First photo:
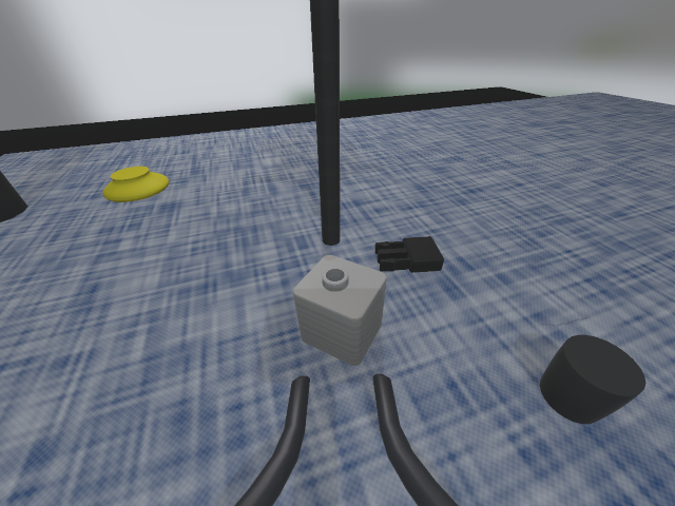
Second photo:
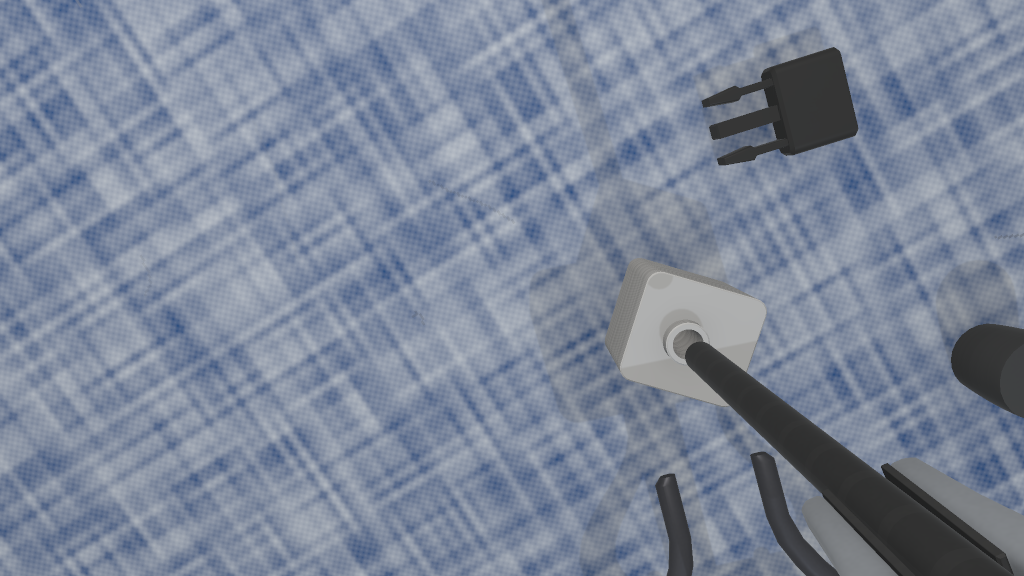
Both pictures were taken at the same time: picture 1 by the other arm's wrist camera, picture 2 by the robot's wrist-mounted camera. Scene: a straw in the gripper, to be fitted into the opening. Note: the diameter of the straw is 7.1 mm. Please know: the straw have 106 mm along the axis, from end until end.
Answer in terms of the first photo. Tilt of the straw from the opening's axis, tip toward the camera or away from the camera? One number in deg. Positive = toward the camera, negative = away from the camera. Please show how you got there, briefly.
If it were straight, the straw would be seen about 54° from end-on
It's seen about 54° from end-on
Its tail end leans 54 - 54 = 0°
Answer: 0
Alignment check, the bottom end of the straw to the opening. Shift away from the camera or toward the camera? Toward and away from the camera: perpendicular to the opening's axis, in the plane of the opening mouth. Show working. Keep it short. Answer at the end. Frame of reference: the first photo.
The first photo: tip at (331, 240), opening at (335, 274)
The second photo: tip at (700, 356), opening at (688, 344)
Let g be the gap along the axis, d the offset away from the first photo's camera, and s the offset to the right in the first photo
s ≈ -1.0 mm
In the first photo it looks 13.8 mm out along the axis: 0.73 g + 0.68 d = 13.8
In the second photo it looks 3.8 mm out along the axis: 0.32 g - 0.82 d + 0.48 s = 3.8
Solving: g = 17.4 mm, d = 1.6 mm
Answer: Toward
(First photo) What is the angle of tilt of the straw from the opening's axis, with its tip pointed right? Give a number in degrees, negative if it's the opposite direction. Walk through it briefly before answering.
Tip at (331, 240)
50 mm back along its center line: (327, 98)
If it were straight, that would be at (323, 99)
The difference has a component of 3.7 px right
At about 3.48 px/mm, that's 3.7 / 3.48 = 1.1 mm
Its tail end leans asin(1.1 / 50) = 1° that way, so its tip points left
Answer: -1
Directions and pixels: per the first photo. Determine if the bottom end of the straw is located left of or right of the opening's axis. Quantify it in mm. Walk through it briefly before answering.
Tip at (331, 240), opening at (335, 274)
Gap along the axis ≈ 17.4 mm
Pushed straight in, it lands at (332, 272)
Its miss has a component of 2.2 px left
Scale that way ≈ 2.32 px/mm
Offset = 2.2 / 2.32 = 0.9 mm
Answer: 0.9 mm left
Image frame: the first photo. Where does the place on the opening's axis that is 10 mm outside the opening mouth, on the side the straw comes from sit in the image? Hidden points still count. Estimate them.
(334, 256)
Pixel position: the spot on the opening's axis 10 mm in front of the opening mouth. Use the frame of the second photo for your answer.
(697, 353)
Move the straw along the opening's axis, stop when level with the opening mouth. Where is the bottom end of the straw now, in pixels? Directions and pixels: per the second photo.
(683, 340)
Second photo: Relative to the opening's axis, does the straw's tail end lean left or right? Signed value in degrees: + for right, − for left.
1
